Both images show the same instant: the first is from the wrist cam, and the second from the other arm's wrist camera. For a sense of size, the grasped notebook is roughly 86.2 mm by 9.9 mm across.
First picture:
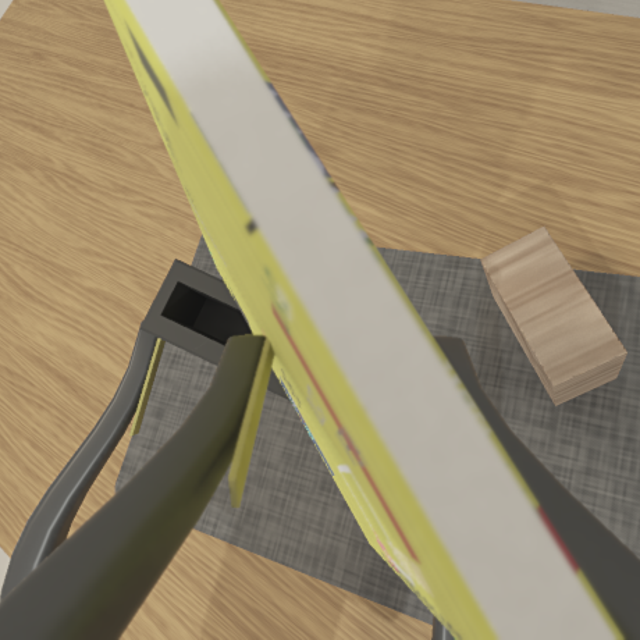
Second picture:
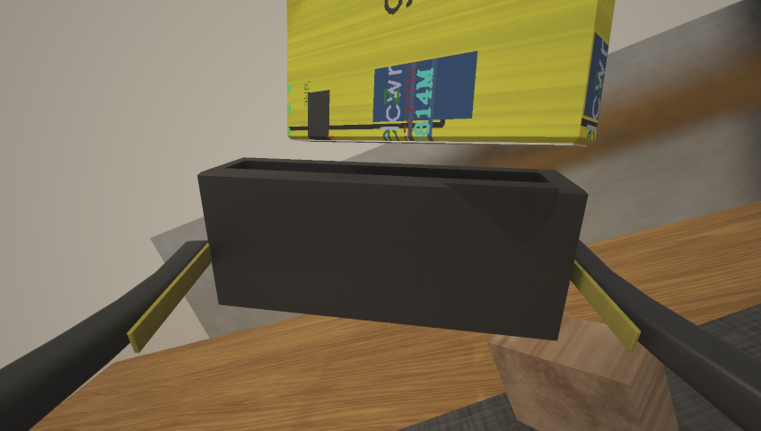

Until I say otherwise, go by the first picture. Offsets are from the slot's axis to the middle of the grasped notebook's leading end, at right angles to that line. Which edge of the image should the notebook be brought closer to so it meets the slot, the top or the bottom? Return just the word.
top

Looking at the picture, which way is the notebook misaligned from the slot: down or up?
Down

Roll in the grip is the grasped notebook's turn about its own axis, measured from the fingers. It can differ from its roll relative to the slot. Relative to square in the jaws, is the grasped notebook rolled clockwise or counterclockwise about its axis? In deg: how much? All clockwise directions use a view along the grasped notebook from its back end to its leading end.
31° counterclockwise

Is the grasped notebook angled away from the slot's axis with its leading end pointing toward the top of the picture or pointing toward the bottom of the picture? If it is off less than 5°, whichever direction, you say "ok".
down

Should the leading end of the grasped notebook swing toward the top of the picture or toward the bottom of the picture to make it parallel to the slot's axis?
up

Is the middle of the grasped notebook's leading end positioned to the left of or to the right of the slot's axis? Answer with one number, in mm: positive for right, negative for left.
+2.0

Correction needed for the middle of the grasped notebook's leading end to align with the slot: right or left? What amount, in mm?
2.0 mm left

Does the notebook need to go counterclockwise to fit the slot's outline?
Yes

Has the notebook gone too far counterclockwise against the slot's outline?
No

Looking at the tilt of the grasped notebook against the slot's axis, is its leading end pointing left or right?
left

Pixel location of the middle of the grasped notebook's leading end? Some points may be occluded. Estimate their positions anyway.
[304, 389]

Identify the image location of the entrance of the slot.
[300, 359]

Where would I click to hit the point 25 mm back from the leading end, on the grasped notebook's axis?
[305, 375]

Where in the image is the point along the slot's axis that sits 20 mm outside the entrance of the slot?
[293, 356]

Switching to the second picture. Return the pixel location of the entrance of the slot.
[379, 170]

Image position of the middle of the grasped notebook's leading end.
[397, 142]

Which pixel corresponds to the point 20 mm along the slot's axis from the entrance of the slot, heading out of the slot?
[380, 95]

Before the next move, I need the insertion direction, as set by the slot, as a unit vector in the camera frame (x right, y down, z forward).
[-0.01, 0.94, 0.33]

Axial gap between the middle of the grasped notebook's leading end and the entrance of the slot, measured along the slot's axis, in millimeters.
8.8 mm

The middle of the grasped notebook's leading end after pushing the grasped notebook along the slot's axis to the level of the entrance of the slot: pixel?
[396, 176]

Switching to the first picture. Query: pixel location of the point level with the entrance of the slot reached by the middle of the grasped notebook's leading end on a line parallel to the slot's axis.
[306, 389]

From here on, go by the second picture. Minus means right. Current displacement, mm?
-4.5 mm
